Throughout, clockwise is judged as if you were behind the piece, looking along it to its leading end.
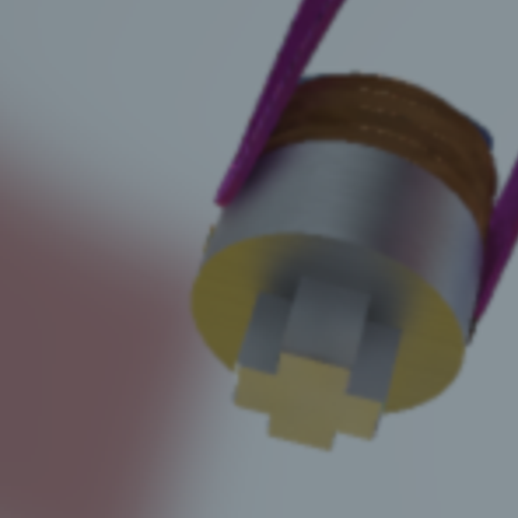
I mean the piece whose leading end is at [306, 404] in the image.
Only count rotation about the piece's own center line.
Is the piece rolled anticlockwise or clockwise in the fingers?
clockwise
